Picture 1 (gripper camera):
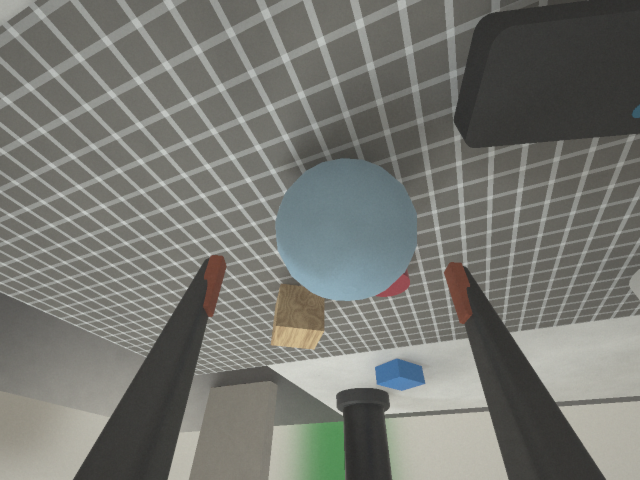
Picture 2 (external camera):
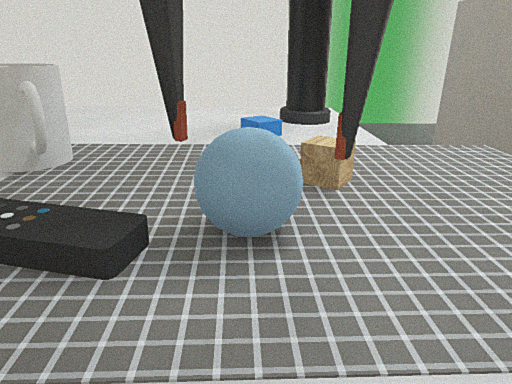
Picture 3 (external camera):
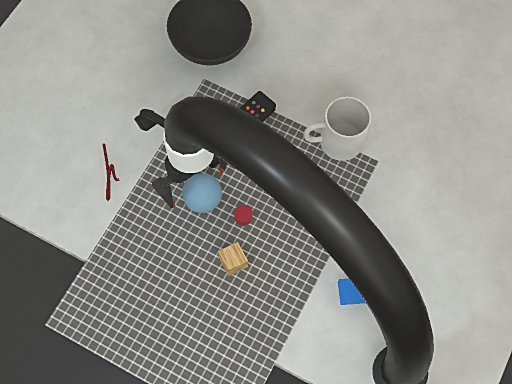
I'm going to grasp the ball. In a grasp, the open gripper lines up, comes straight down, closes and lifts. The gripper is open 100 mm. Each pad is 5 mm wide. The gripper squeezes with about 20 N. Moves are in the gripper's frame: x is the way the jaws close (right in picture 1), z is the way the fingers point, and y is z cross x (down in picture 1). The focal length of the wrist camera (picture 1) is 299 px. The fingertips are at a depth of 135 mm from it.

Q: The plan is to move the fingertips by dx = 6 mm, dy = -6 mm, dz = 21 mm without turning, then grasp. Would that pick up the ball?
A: Yes

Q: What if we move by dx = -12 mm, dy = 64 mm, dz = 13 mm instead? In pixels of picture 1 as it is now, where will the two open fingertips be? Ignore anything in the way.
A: (231, 305) and (388, 309)

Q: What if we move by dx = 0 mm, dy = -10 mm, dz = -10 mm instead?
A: (214, 266) and (461, 273)

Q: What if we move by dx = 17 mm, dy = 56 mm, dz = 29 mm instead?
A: (279, 278) and (430, 282)

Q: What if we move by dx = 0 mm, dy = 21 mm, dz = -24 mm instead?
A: (223, 331) and (443, 336)

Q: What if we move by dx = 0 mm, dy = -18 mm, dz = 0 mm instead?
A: (217, 234) and (461, 241)

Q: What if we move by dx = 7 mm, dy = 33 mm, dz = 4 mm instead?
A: (251, 292) and (435, 297)

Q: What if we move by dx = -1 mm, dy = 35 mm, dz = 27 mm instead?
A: (245, 260) and (411, 265)

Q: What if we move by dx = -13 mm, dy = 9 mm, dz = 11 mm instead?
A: (208, 253) and (409, 259)
